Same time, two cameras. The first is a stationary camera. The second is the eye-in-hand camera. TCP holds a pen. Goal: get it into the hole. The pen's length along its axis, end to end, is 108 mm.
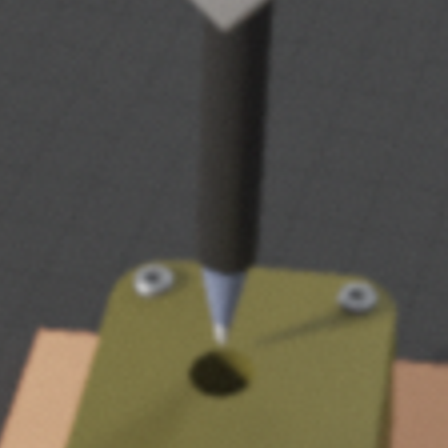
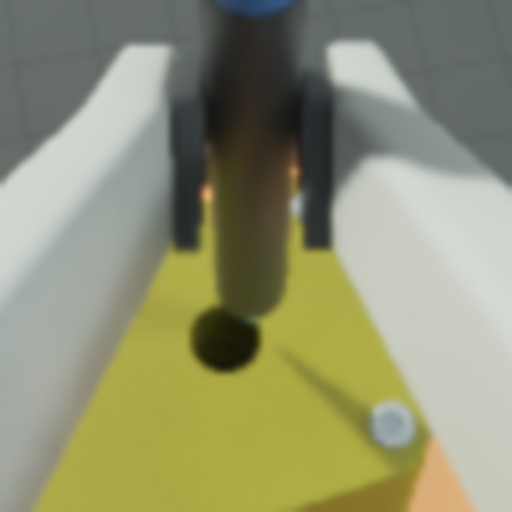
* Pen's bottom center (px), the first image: [222, 342]
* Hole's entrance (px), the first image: [221, 373]
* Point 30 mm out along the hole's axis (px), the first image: [216, 197]
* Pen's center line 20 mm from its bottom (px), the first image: [228, 230]
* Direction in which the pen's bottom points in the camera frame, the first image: [-0.08, 0.83, 0.55]
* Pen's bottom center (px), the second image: [250, 320]
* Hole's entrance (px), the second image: [225, 338]
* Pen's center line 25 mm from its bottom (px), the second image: [251, 259]
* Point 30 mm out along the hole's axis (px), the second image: [222, 248]
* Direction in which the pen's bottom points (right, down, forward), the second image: [-0.03, 0.44, 0.90]
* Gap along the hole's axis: 2.3 mm
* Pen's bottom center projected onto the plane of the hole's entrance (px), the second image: [250, 326]
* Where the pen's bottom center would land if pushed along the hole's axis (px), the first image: [222, 355]
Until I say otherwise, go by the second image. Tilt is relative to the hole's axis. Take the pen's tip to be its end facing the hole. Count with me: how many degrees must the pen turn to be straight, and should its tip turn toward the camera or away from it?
4 degrees, toward the camera.
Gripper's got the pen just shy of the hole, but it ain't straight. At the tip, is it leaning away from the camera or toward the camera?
Away
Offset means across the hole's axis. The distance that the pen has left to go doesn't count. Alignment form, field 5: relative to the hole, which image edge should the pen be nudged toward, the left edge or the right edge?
Left edge
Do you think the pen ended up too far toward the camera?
No
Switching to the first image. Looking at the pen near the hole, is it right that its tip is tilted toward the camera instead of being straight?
No
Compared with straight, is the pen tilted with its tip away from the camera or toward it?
It's tilted with its tip away from the camera.
